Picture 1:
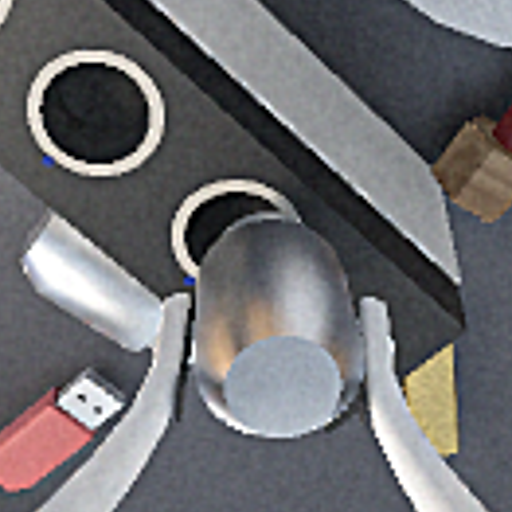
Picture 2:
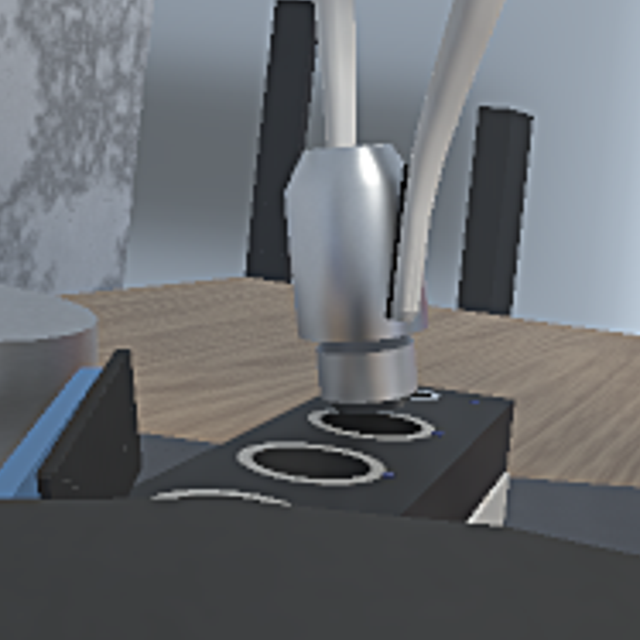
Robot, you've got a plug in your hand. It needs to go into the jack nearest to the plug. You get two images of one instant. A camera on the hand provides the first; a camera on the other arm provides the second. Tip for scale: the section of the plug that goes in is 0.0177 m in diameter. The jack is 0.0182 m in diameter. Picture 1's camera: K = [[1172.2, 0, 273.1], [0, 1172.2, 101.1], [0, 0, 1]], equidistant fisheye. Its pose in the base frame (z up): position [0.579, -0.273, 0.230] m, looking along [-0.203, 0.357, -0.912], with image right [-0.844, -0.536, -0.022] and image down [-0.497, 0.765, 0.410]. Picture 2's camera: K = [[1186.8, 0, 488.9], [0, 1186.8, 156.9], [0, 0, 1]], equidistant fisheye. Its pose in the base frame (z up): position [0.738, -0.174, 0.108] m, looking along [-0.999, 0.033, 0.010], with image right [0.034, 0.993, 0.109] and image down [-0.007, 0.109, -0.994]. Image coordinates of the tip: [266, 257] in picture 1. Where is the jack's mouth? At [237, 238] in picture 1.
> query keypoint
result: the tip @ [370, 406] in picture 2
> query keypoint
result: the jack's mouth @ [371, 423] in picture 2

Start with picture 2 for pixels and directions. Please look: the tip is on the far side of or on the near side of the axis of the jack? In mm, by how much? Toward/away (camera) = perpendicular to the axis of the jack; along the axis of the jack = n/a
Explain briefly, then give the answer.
Picture 2: tip at [370, 406], jack at [371, 423]
Picture 1: tip at [266, 257], jack at [237, 238]
Let g be the gap along the axis, d the offset away from picture 2's camera, and s the offset to the right in picture 2
s ≈ -0.5 mm
In picture 2 it looks 3.2 mm out along the axis: 0.98 g + 0.22 d = 3.2
In picture 1 it looks 5.1 mm across the axis (right is positive): 0.91 d - 0.41 s = 5.1
Solving: g = 2.1 mm, d = 5.4 mm
Answer: far side, 5.4 mm
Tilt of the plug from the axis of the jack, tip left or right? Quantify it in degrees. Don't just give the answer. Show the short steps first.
Tip at [370, 406]
30 mm back along its center line: [355, 240]
If it were straight, that would be at [387, 241]
The difference has a component of 32.0 px left
At about 5.64 px/mm, that's 32.0 / 5.64 = 5.7 mm
Its rear end leans asin(5.7 / 30) = 11° that way, so its tip points right
Answer: right, 11 degrees
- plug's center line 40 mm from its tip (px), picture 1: [280, 365]
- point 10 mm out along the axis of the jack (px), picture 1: [234, 270]
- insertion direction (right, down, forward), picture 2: [-0.11, 0.99, -0.01]
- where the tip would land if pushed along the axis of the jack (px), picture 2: [369, 416]
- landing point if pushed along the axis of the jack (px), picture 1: [266, 250]
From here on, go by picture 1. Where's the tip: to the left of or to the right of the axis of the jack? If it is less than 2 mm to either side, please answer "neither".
right
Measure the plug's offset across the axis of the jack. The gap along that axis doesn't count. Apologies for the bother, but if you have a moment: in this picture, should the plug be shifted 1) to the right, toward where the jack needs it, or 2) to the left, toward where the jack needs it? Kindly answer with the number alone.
2
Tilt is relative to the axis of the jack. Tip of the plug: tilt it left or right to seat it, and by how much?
Right by 3°
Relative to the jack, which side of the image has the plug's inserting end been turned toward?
Left
